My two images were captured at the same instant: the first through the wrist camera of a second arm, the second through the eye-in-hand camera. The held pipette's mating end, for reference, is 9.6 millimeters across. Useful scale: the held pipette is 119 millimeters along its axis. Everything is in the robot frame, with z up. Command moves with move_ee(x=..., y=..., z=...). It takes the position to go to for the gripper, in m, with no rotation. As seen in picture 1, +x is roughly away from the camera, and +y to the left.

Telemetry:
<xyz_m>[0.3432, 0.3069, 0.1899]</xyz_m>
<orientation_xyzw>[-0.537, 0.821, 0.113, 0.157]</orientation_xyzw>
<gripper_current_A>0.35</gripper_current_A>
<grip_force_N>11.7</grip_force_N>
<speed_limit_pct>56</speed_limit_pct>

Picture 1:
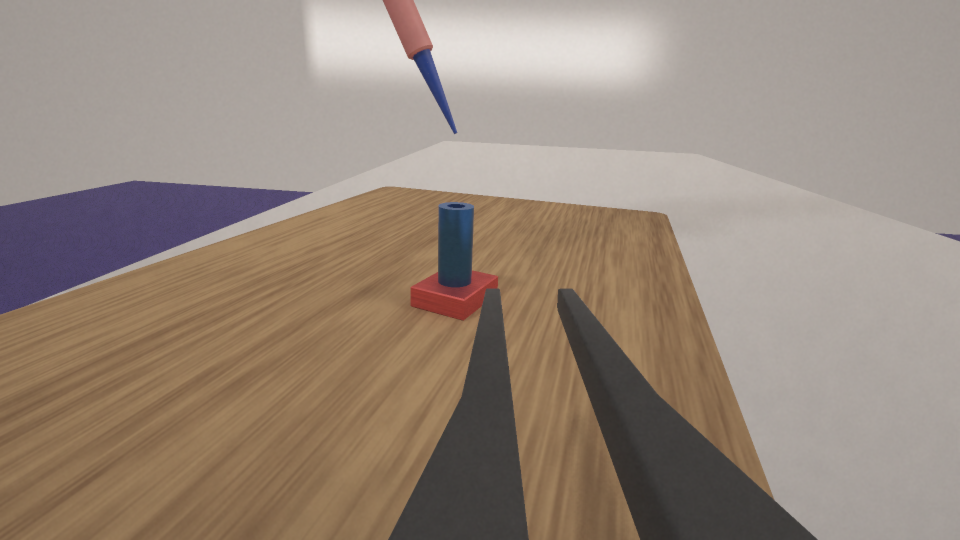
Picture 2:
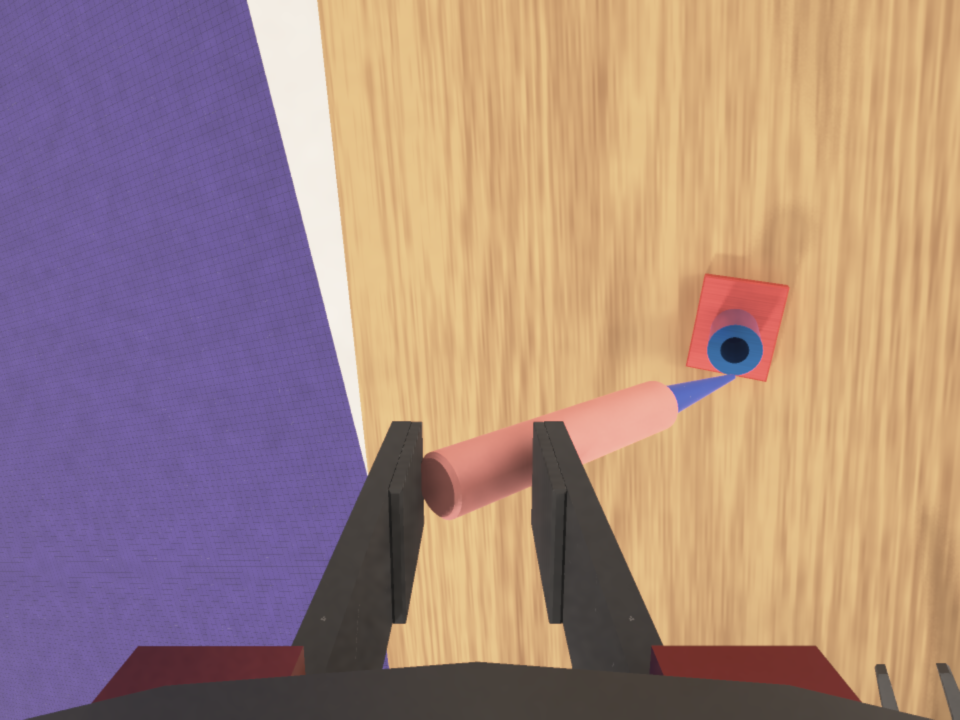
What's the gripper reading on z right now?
0.1899 m
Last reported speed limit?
56%
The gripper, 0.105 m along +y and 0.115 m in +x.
move_ee(x=0.4582, y=0.4119, z=0.1899)
